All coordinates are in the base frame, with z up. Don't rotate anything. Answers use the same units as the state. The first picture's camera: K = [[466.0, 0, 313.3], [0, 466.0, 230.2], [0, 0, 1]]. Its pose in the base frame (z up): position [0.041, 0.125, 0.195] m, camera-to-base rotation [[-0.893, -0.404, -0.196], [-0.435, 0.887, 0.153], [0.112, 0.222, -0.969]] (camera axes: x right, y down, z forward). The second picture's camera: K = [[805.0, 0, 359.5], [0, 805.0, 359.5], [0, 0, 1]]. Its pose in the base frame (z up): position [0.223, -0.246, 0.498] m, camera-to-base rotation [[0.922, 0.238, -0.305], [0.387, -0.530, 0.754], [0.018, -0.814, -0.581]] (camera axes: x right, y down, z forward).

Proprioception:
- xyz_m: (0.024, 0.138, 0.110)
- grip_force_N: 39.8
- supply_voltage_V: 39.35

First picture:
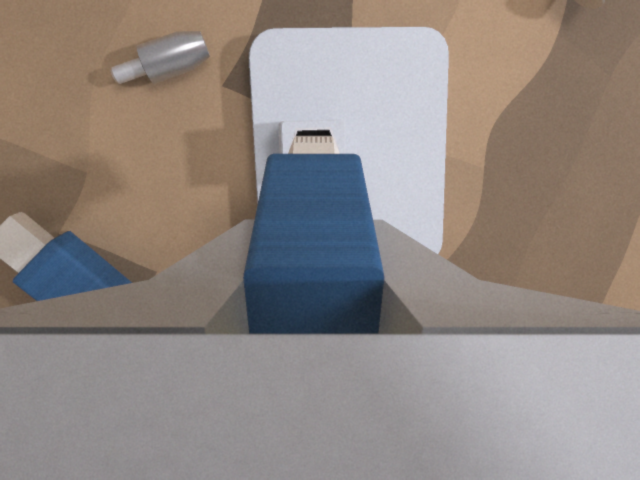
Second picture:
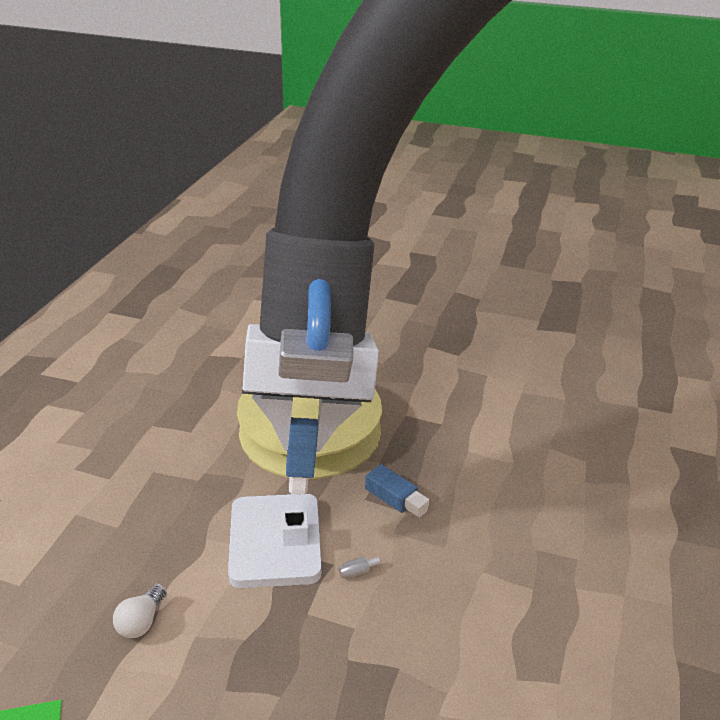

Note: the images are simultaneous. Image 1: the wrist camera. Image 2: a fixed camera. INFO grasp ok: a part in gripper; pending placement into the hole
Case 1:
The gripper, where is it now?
(0.024, 0.138, 0.110)
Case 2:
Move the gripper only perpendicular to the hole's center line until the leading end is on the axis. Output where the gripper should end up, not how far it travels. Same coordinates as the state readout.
(0.021, 0.136, 0.110)
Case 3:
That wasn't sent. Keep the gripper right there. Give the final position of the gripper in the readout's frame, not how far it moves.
(0.024, 0.138, 0.110)
